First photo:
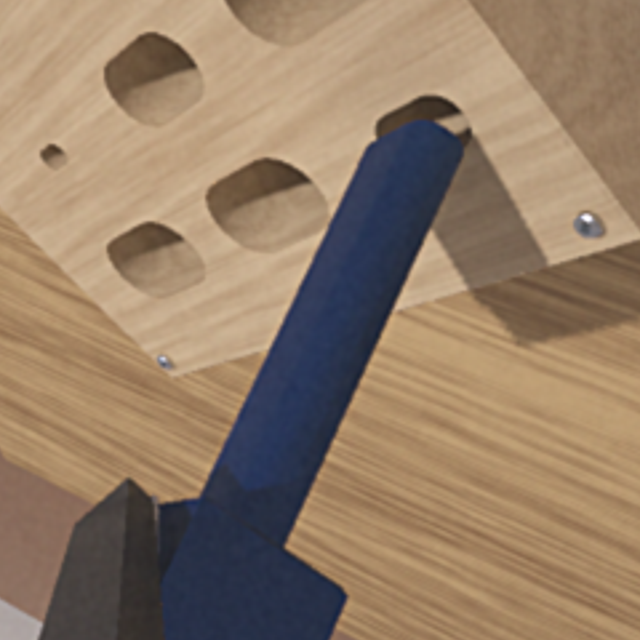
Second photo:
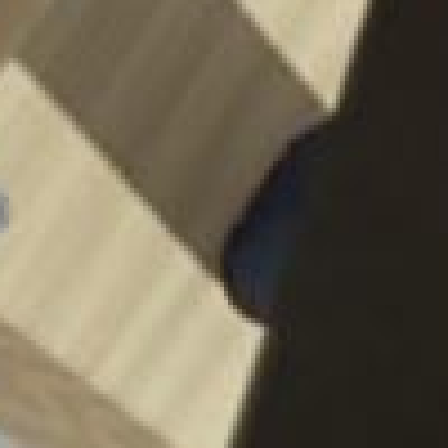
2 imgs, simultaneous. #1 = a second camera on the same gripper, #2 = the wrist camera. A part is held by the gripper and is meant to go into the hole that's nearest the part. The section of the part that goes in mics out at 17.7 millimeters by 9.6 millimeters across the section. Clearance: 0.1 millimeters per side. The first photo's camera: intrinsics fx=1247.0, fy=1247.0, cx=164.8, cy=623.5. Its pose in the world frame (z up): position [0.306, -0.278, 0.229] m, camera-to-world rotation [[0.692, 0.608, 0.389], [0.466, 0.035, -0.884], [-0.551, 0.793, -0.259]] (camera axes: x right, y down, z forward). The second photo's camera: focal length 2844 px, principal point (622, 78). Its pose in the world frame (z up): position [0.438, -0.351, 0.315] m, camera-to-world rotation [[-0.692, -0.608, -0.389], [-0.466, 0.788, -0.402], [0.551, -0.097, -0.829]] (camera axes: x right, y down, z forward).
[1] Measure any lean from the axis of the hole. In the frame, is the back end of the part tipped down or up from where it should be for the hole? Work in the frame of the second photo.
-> up
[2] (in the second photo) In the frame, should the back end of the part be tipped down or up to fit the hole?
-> down
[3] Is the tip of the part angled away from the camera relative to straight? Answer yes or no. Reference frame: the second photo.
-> yes
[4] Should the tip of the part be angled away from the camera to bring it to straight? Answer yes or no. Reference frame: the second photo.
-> no
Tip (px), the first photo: (412, 153)
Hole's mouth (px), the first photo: (421, 132)
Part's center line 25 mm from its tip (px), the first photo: (345, 298)
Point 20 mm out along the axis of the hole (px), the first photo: (350, 231)
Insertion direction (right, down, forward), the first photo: [0.55, -0.79, 0.26]
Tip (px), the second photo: (312, 218)
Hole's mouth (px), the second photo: (299, 227)
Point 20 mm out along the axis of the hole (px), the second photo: (419, 213)
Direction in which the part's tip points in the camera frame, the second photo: [-0.42, 0.18, 0.89]
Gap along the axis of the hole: 3.5 mm
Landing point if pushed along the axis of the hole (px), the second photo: (292, 221)
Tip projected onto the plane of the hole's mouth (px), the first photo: (424, 137)
